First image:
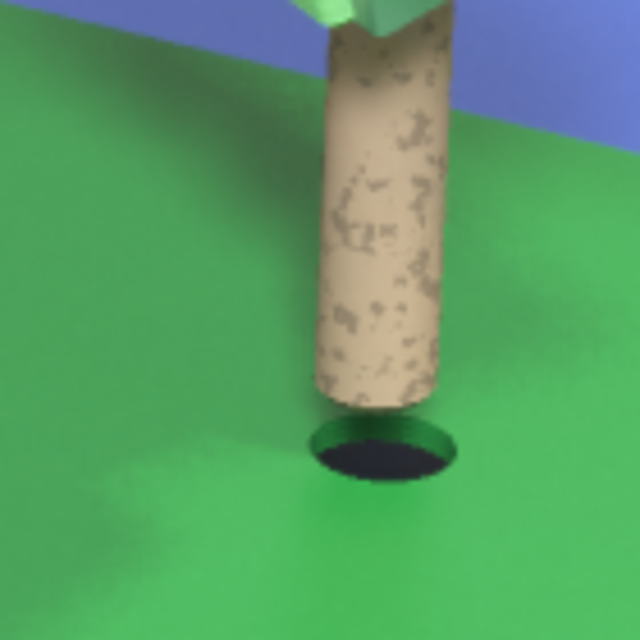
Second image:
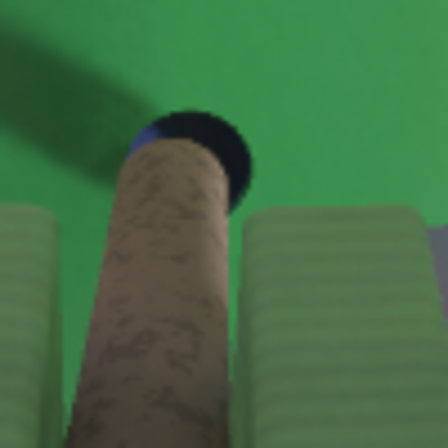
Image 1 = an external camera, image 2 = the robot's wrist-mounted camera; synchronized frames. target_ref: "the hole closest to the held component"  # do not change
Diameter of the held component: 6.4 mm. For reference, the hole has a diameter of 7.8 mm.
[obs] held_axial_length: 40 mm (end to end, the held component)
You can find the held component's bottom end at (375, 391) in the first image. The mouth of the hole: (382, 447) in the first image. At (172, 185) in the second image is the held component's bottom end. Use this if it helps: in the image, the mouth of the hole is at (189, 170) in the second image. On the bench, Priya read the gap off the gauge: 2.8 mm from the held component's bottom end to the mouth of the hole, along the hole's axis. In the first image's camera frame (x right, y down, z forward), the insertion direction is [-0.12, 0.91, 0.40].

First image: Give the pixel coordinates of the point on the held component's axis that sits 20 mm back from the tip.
(390, 46)
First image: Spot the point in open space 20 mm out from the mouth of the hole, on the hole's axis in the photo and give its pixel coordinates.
(407, 108)
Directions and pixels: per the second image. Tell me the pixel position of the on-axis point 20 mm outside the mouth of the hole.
(196, 299)
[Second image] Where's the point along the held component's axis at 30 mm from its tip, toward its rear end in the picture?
(150, 425)
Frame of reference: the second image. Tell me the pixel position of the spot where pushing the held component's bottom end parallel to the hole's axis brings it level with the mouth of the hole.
(171, 170)
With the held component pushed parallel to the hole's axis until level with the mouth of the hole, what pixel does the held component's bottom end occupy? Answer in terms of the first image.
(371, 438)
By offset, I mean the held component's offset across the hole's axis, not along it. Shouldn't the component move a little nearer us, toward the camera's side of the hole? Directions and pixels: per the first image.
Yes
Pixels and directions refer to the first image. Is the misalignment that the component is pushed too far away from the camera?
Yes
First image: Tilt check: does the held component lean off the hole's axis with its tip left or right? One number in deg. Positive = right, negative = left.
1
